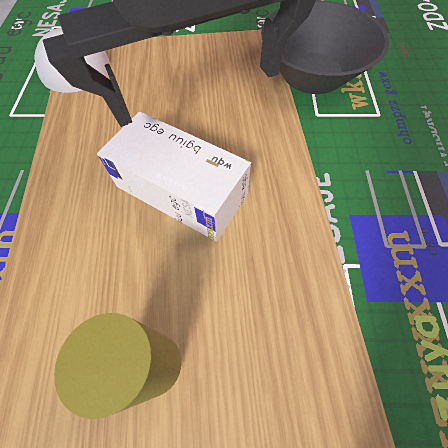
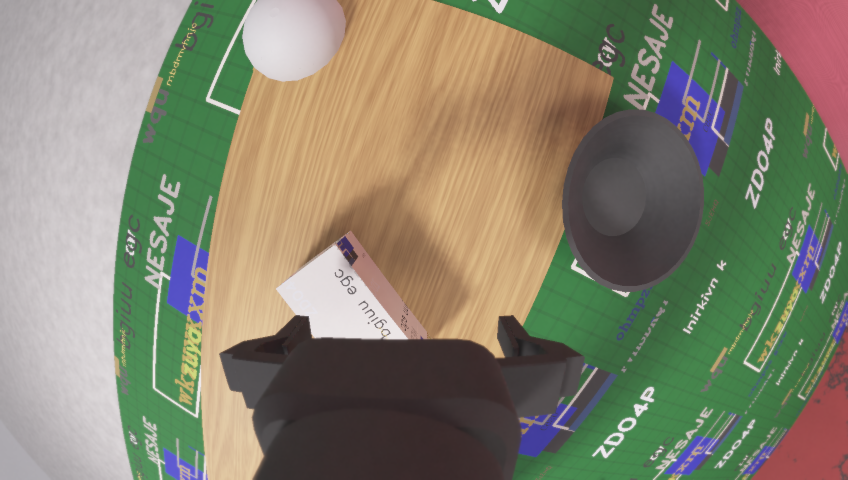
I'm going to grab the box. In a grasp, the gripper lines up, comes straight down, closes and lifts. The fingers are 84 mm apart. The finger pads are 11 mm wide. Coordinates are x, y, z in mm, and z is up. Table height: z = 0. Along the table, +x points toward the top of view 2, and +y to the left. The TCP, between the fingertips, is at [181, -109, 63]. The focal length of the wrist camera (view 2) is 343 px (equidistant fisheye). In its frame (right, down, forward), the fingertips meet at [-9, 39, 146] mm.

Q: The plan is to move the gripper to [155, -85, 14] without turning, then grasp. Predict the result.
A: It's held firmly, and lifts cleanly.

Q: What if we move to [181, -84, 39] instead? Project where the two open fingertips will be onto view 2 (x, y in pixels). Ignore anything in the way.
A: [281, 304] and [439, 307]

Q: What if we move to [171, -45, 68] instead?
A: [198, 339] and [353, 353]

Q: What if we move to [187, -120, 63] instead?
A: [333, 316] and [523, 314]

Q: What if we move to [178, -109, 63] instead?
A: [311, 333] and [496, 334]

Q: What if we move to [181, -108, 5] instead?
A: [338, 284] and [476, 283]

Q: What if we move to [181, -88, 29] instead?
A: [294, 298] and [446, 299]

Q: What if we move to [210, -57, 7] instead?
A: [257, 239] and [389, 238]
